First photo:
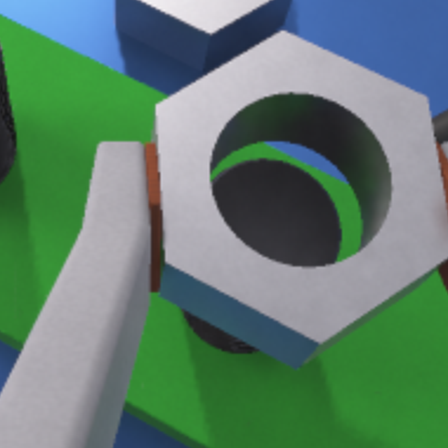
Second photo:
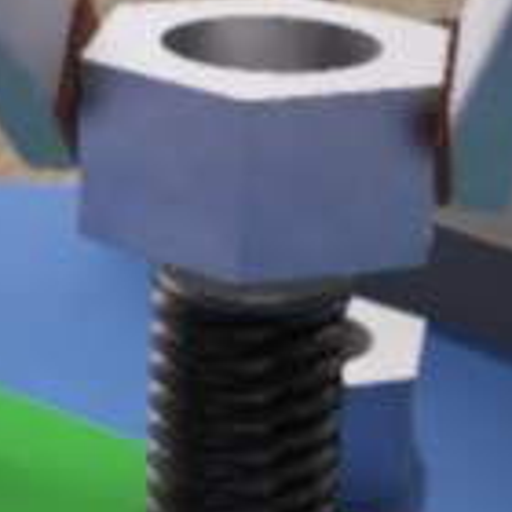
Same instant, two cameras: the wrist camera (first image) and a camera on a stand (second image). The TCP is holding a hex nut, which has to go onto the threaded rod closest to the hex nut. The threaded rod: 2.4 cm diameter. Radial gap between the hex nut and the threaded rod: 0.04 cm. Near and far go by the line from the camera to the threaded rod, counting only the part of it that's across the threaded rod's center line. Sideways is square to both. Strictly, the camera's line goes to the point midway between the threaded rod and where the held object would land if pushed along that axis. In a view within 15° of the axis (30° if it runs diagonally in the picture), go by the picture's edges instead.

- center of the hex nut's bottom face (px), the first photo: (279, 218)
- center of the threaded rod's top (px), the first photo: (268, 226)
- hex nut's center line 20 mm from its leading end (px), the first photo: (300, 177)
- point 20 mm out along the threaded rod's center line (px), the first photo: (287, 188)
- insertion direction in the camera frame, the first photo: [0.01, 0.46, 0.89]
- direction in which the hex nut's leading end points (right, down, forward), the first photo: [0.01, 0.46, 0.89]
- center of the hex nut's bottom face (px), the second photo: (262, 218)
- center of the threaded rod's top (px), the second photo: (253, 266)
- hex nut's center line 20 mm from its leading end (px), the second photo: (271, 46)
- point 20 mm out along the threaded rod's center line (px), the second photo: (261, 98)
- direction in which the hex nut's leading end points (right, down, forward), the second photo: [-0.03, 0.90, 0.43]
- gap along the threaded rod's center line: 0.006 m
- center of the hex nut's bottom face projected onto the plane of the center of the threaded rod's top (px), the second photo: (259, 268)
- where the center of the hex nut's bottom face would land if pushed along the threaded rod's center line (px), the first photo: (274, 229)
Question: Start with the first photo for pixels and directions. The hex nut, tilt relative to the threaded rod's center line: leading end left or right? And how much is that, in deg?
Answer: 0°
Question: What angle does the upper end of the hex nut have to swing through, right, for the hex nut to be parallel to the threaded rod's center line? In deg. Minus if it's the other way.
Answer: 0
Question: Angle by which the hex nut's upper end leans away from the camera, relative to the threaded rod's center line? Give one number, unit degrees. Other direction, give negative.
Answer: 0
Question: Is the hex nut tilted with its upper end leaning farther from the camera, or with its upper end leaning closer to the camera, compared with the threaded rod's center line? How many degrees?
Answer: 0°
